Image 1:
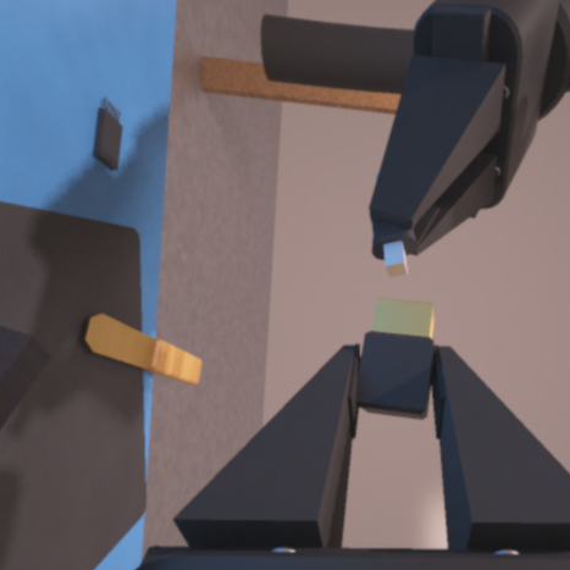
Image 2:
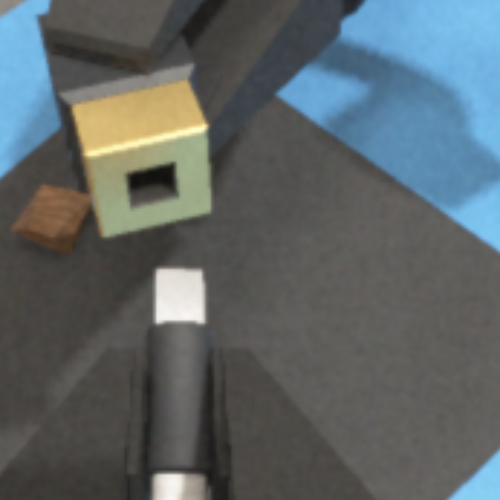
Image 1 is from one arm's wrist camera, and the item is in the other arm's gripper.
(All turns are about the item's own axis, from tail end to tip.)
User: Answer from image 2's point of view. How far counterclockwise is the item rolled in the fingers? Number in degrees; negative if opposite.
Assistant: -4
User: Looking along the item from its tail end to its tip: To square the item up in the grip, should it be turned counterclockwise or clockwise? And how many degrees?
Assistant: 4 degrees counterclockwise
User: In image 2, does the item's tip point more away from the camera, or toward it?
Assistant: away
